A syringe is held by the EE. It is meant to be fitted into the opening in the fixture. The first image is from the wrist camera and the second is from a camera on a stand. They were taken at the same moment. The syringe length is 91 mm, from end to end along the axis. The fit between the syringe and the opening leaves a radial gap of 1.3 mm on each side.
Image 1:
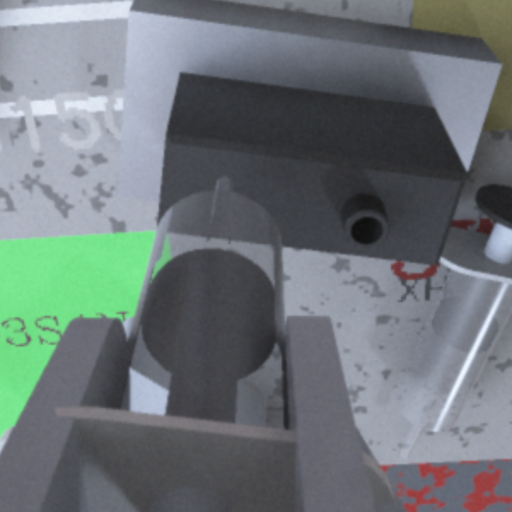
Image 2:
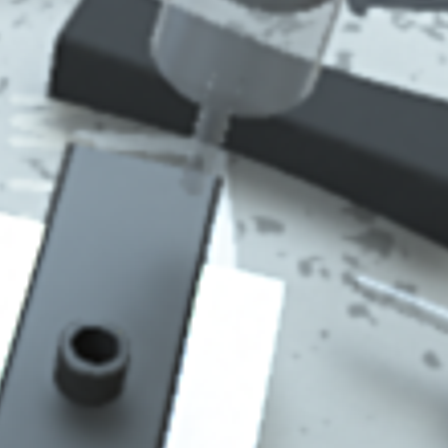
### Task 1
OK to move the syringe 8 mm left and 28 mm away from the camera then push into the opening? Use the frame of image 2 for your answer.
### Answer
No. That move goes the wrong way. Tilt the syringe's tail end 3° left, pivoting on its tip. Shift the syringe 8 mm left and 28 mm towards the camera. Then push it straight in.
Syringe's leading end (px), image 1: (225, 184)
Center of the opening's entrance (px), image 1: (366, 230)
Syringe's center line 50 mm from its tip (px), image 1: (207, 353)
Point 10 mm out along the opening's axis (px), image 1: (373, 260)
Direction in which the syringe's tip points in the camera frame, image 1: [0.01, -0.46, 0.89]
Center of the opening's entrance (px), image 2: (95, 345)
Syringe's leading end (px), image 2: (192, 186)
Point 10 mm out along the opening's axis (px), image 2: (105, 293)
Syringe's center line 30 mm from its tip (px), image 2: (246, 18)
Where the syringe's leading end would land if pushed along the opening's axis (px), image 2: (190, 195)
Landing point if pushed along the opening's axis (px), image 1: (225, 179)
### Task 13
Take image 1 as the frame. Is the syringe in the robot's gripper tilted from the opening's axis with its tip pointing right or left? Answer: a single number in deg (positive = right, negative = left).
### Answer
0
